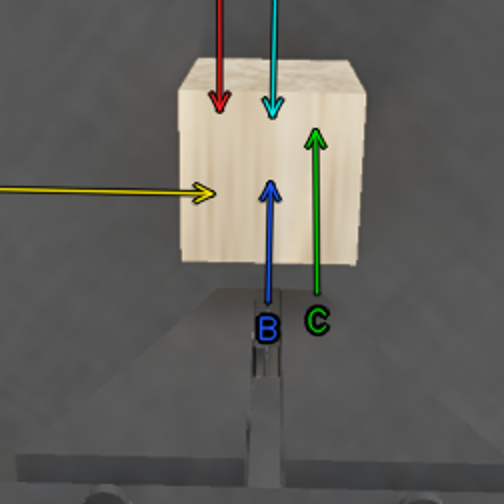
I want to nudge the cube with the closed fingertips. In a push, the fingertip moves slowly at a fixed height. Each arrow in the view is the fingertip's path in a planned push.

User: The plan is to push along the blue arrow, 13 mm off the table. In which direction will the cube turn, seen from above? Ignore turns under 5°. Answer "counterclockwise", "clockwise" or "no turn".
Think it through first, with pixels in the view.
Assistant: The push goes from (268, 302) to (270, 183).
In the view, it goes mostly up.
The center of mass is at (271, 153).
The push's line passes through the center of mass.
Pushing up, through the center of mass, slides it with almost no turn.
Answer: no turn
